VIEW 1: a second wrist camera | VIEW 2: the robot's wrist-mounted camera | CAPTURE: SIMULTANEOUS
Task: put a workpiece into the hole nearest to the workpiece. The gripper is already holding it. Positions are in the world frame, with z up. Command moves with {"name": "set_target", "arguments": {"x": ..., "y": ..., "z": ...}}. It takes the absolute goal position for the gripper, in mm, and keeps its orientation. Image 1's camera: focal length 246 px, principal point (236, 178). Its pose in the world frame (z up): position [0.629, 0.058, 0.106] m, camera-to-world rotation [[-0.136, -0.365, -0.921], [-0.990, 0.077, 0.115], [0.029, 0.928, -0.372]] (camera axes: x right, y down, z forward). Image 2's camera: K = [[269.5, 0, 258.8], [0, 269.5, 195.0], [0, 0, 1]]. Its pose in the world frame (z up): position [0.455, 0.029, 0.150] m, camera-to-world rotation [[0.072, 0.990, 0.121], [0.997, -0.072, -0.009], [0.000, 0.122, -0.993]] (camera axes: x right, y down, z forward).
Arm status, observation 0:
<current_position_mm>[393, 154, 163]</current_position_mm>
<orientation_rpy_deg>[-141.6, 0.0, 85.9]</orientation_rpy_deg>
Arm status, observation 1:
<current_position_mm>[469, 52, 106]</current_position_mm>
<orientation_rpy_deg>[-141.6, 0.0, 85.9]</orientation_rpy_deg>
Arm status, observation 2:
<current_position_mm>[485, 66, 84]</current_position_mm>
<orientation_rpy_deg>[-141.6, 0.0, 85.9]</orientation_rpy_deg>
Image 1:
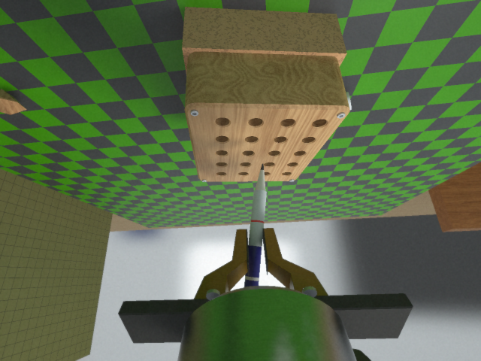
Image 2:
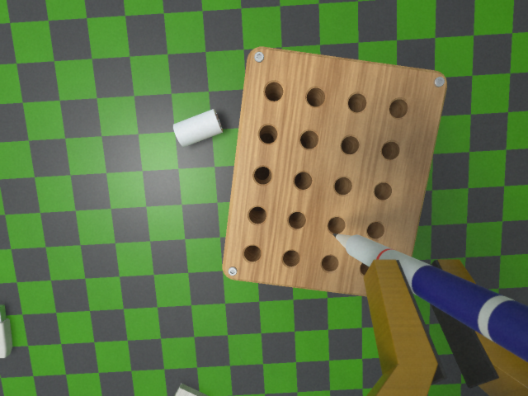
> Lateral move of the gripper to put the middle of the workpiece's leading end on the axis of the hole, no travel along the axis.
{"name": "set_target", "arguments": {"x": 486, "y": 72, "z": 84}}
